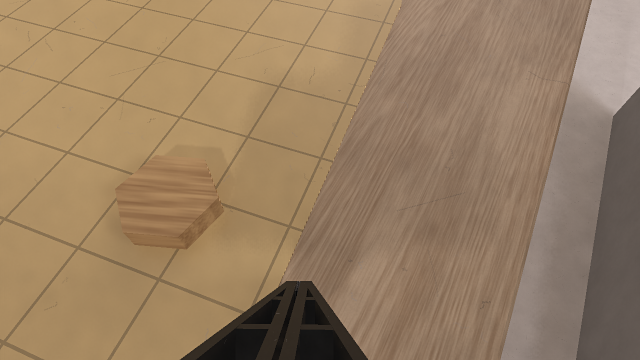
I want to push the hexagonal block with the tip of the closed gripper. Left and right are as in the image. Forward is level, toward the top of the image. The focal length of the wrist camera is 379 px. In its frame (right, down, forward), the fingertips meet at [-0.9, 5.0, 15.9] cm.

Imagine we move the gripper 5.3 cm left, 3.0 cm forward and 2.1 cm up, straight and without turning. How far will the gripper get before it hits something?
All the way

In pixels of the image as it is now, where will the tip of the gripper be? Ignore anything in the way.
[172, 214]

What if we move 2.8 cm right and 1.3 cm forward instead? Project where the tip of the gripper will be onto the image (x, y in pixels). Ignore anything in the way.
[363, 269]

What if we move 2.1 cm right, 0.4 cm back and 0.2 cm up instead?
[350, 307]
